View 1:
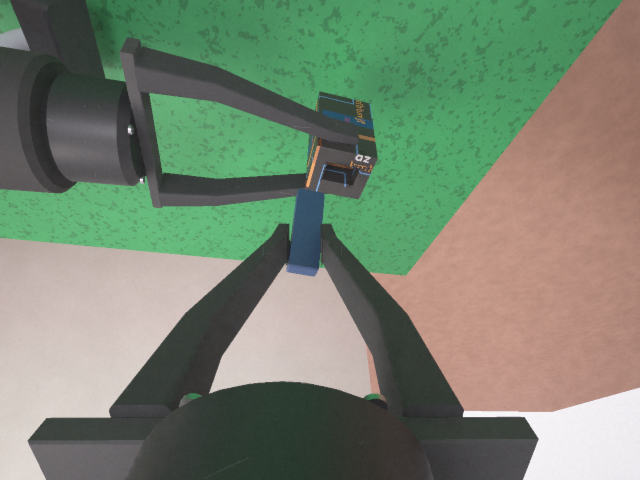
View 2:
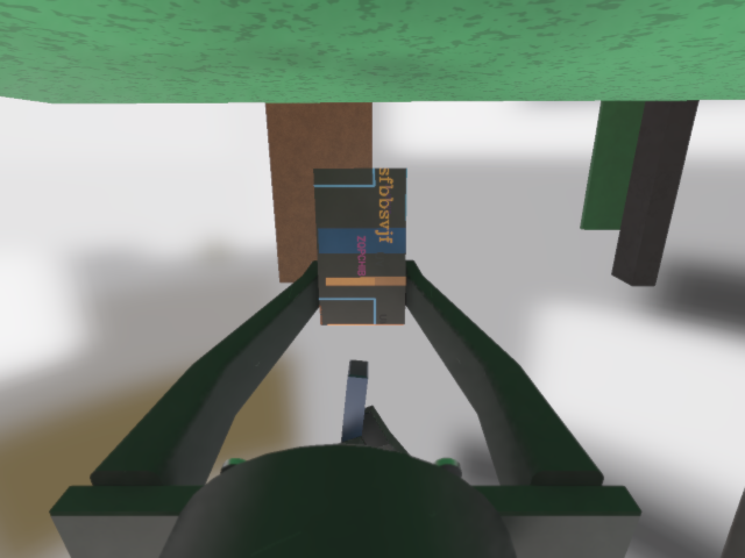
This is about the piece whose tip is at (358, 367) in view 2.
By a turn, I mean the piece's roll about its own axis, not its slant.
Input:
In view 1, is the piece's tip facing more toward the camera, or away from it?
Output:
away
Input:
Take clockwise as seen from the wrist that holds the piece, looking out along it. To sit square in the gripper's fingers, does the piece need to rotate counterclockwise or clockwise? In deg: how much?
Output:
13 degrees counterclockwise
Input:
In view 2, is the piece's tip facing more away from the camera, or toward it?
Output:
toward
